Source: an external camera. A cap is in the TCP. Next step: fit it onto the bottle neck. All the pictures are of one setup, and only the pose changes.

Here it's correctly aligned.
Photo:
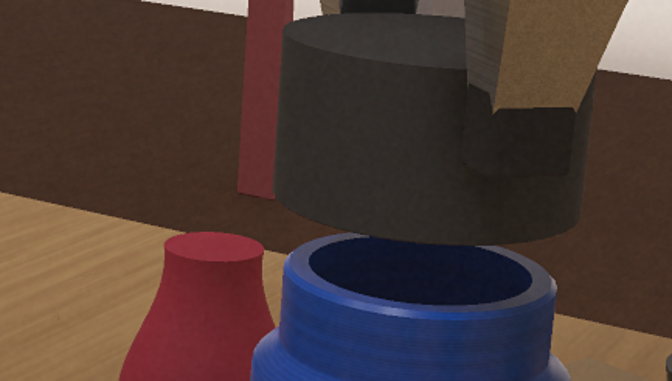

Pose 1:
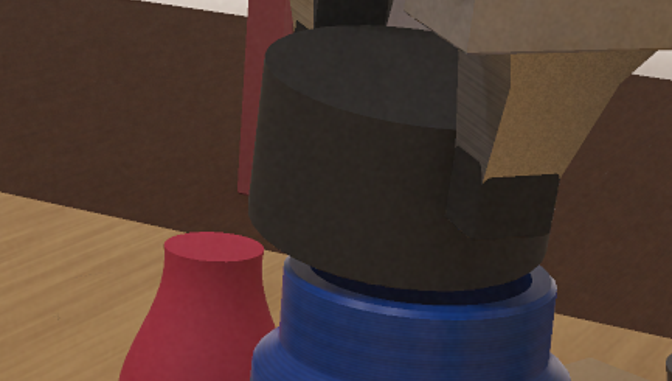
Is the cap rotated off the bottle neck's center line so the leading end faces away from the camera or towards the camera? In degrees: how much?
Away, 7°
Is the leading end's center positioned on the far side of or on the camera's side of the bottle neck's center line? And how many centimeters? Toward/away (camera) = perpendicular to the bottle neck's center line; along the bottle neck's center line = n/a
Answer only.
Far side, 0.46 cm
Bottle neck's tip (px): (420, 268)

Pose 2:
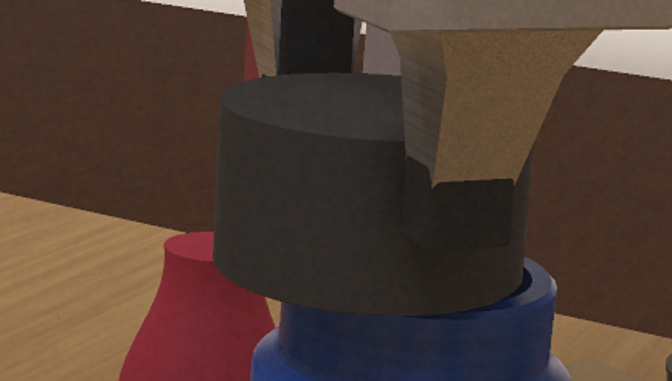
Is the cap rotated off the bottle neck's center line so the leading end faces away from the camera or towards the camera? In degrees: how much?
0°
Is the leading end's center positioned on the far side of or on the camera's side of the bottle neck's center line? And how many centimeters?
Camera's side, 0.42 cm
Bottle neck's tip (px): (420, 268)

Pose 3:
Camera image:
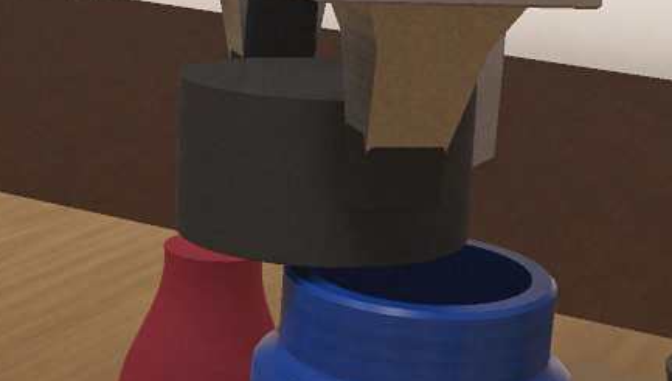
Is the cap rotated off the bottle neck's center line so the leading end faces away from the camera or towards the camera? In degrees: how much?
Towards, 3°
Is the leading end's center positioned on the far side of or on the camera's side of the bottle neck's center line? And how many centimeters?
Far side, 1.13 cm
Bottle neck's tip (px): (420, 268)

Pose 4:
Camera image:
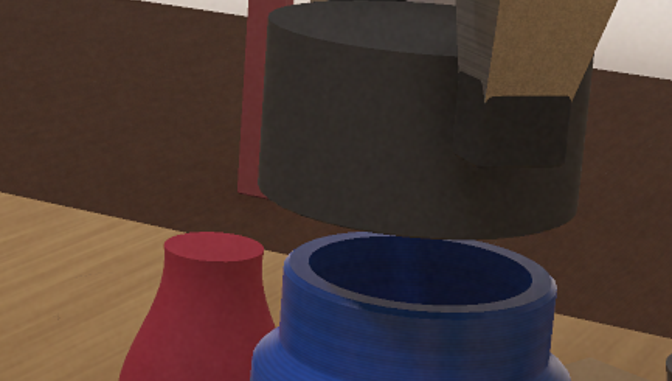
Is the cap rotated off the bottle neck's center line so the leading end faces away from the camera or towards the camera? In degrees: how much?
0°
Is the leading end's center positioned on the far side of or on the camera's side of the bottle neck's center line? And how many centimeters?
Camera's side, 0.86 cm
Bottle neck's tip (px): (420, 268)

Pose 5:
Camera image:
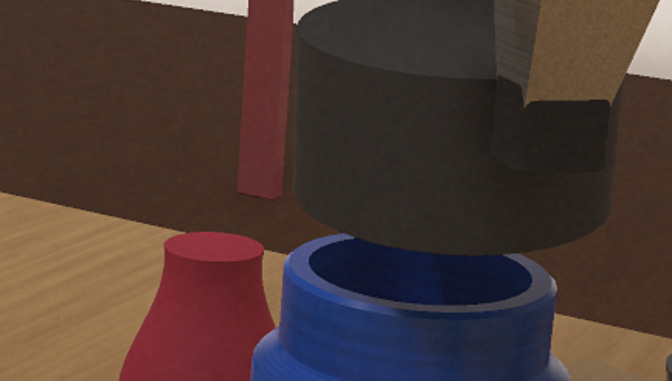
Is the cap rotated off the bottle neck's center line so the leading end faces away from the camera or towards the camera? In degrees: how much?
Away, 6°
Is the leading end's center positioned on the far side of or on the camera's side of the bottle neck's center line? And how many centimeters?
Camera's side, 0.68 cm
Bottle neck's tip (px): (420, 268)

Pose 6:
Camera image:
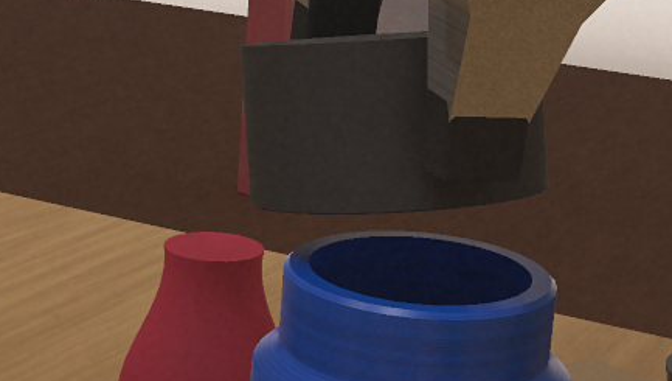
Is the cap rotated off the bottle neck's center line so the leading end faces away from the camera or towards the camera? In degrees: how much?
Towards, 8°
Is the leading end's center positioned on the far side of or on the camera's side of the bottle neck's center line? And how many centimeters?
Far side, 0.87 cm
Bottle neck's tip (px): (420, 268)

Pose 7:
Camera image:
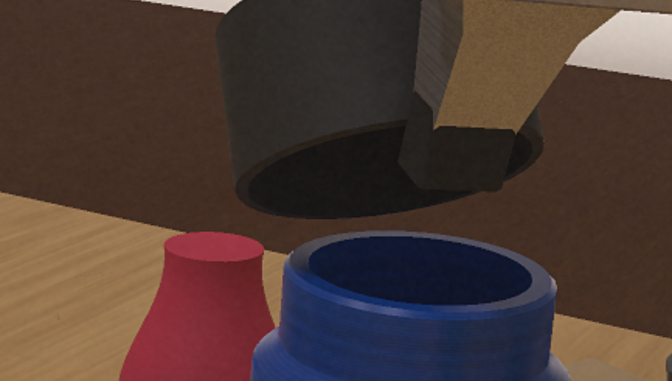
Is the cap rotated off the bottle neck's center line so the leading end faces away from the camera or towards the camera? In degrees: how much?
Towards, 31°
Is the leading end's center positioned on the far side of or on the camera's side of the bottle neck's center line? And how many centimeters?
Camera's side, 0.32 cm
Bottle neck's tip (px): (420, 268)
